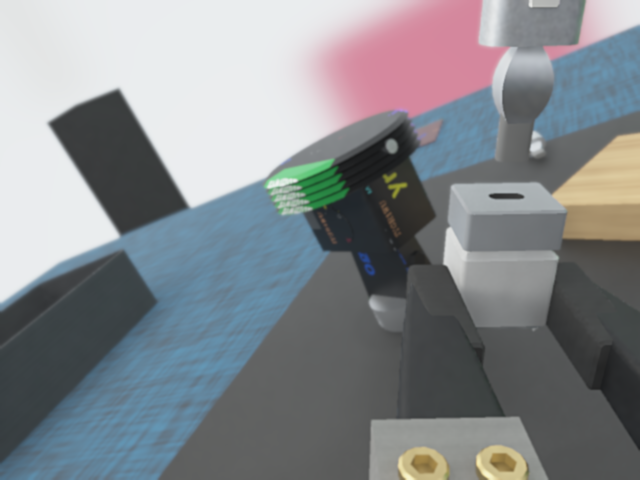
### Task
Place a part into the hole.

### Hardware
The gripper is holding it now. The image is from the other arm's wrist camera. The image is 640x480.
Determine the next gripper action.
It's lined up and straight, so guide it straight in.
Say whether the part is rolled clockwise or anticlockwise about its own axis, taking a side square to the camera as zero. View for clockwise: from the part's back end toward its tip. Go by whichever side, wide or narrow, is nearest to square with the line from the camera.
anticlockwise
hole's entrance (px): (506, 196)
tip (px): (511, 159)
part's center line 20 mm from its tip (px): (529, 31)
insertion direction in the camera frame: [0.01, 0.90, 0.44]
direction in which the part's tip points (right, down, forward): [0.01, 0.90, 0.44]
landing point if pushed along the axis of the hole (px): (506, 196)
